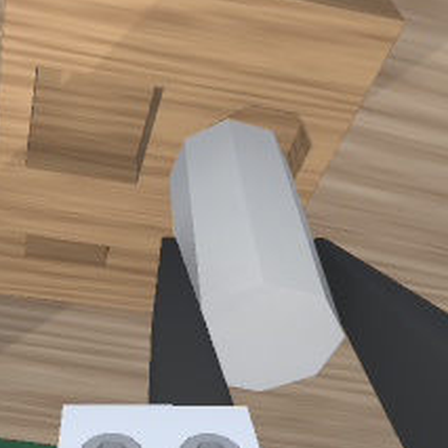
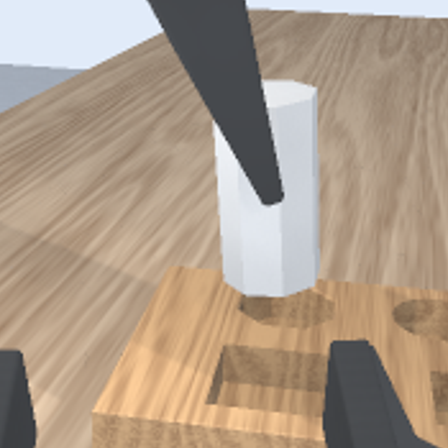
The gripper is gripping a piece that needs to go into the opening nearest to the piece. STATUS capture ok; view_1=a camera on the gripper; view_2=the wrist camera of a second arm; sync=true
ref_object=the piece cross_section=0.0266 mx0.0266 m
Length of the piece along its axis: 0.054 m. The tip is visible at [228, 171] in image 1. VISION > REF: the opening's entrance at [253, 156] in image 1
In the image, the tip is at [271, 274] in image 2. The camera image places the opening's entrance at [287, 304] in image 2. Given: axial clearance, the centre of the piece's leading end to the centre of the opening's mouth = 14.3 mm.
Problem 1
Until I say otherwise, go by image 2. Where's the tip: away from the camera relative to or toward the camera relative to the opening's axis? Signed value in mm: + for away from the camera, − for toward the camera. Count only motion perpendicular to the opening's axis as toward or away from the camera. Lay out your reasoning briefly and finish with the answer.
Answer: Image 2: tip at [271, 274], opening at [287, 304]
Image 1: tip at [228, 171], opening at [253, 156]
Let g be the gap along the axis, d the offset away from image 2's camera, and s the offset to the right in image 2
s ≈ -5.2 mm
In image 2 it looks 8.3 mm out along the axis: 0.89 g + 0.45 d = 8.3
In image 1 it looks -6.7 mm across the axis (right is positive): 0.89 d - 0.45 s = -6.7
Solving: g = 14.5 mm, d = -10.2 mm
Answer: -10.2
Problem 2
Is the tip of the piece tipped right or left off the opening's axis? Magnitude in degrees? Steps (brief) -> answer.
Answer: Tip at [271, 274]
50 mm back along its center line: [265, 109]
If it were straight, that would be at [281, 107]
The difference has a component of 15.4 px left
At about 3.7 px/mm, that's 15.4 / 3.7 = 4.2 mm
Its back end leans asin(4.2 / 50) = 5° that way, so its tip points right
Answer: right, 5°
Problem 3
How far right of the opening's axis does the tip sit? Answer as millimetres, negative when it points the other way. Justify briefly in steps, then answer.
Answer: Tip at [271, 274], opening at [287, 304]
Gap along the axis ≈ 14.3 mm
Pushed straight in, it lands at [269, 318]
Its miss has a component of 17.0 px left
Scale that way ≈ 3.29 px/mm
Offset = 17.0 / 3.29 = 5.2 mm
Answer: -5.2
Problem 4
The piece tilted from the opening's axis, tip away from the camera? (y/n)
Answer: yes
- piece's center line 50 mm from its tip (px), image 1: [258, 323]
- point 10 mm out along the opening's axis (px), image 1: [259, 180]
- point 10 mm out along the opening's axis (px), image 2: [289, 275]
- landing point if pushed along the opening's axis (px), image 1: [221, 136]
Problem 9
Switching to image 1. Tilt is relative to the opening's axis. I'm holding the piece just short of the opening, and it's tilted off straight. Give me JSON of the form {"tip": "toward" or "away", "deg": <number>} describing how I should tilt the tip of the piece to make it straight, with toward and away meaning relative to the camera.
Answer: {"tip": "toward", "deg": 5}
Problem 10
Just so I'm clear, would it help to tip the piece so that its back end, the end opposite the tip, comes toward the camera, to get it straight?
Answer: No
